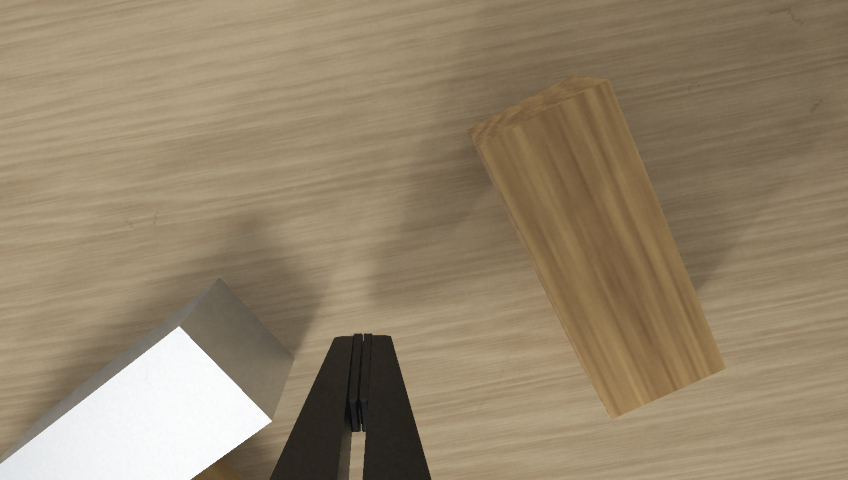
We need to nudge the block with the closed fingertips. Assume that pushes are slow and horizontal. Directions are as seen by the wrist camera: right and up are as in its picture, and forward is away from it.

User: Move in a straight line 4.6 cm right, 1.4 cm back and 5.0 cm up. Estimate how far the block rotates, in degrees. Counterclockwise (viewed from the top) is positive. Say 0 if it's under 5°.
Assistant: -43
